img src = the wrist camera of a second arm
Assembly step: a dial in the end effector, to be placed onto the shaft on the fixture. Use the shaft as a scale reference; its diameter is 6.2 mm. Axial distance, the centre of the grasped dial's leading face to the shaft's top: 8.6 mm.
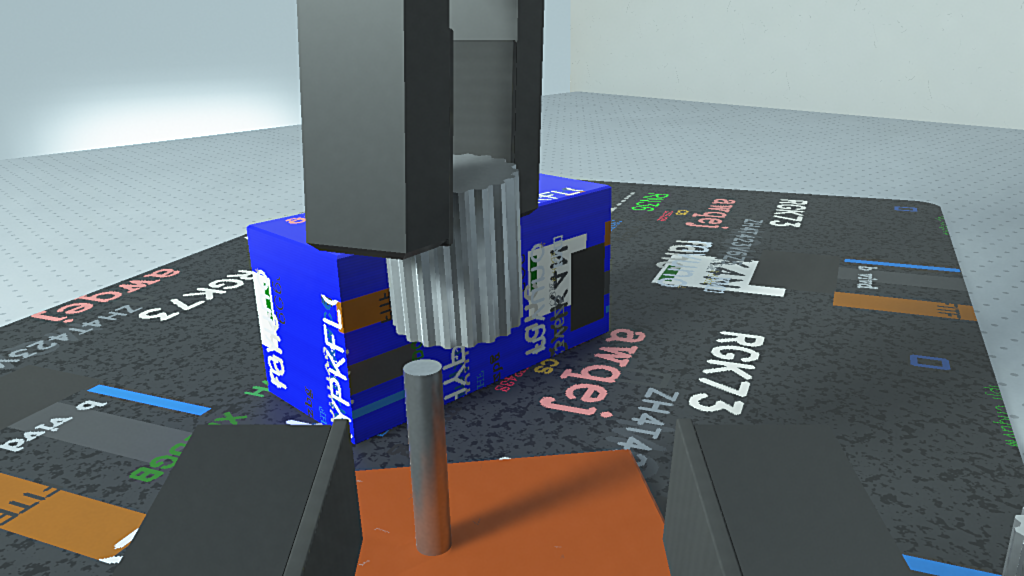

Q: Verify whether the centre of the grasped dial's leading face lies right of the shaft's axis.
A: yes
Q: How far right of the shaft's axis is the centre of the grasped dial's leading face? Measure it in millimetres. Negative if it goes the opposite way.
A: +6
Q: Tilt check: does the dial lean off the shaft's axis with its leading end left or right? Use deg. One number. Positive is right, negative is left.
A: +1.2
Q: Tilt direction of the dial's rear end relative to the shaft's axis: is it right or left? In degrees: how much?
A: 1.2° left
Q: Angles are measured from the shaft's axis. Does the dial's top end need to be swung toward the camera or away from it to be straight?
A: The top end needs to be swung away from the camera.
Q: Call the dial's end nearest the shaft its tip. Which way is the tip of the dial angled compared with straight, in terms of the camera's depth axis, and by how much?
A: Away from the camera, 5.1°
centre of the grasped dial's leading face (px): [458, 317]
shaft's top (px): [422, 367]
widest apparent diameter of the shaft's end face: 38 px
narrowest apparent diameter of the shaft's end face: 16 px
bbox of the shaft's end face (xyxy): [403, 359, 441, 375]
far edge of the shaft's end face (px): [422, 359]
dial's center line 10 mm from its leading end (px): [454, 259]
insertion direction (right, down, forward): [0.02, 0.94, 0.33]
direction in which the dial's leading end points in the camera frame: [0.03, 0.91, 0.42]
